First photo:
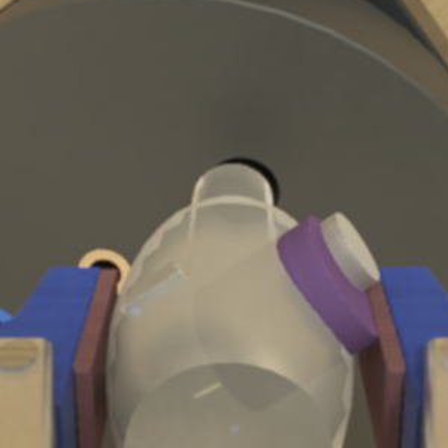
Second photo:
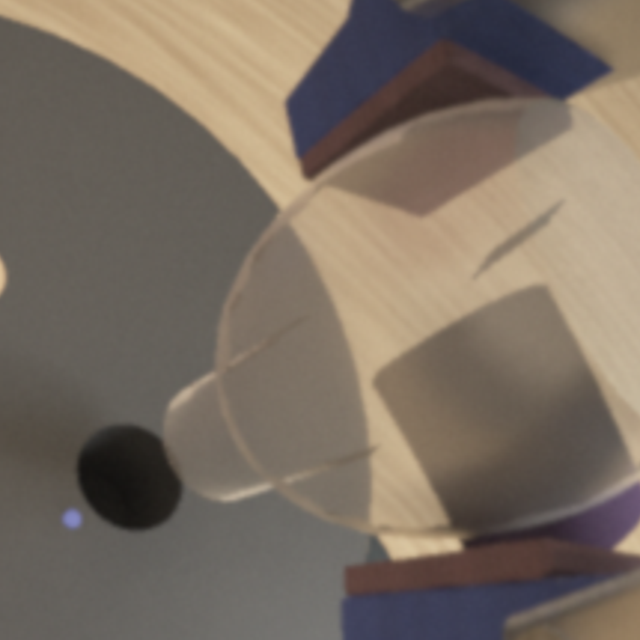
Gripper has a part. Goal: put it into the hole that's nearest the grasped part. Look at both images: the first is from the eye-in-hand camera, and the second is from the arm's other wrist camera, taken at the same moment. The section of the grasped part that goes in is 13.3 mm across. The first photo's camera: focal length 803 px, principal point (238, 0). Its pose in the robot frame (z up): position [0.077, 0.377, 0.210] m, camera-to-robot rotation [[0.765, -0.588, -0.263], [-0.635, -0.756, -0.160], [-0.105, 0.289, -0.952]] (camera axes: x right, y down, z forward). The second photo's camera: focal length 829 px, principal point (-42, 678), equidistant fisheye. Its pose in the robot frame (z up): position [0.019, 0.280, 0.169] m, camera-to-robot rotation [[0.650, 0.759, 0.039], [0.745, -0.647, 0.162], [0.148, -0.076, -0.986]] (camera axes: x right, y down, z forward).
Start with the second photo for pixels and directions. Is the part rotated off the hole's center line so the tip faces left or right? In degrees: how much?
3° left
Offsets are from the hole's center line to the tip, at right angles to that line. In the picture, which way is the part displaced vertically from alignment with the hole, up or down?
Up
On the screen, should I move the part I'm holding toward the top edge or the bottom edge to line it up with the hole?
bottom
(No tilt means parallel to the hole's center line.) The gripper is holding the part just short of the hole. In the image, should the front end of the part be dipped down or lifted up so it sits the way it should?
down
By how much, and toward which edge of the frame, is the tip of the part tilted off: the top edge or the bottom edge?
6° toward the top edge
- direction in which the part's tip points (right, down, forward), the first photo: [0.00, -0.24, 0.97]
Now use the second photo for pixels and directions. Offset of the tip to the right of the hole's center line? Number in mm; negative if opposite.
+5.5
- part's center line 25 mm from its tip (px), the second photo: (353, 378)
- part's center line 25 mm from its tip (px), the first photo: (231, 285)
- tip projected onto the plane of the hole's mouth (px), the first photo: (239, 164)
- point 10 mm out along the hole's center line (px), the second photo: (161, 449)
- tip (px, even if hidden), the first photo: (232, 198)
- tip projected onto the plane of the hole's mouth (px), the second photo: (172, 475)
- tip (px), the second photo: (214, 442)
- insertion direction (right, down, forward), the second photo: [-0.15, 0.08, 0.99]
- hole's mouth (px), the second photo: (130, 476)
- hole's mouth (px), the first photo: (242, 191)
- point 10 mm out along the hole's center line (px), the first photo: (236, 220)
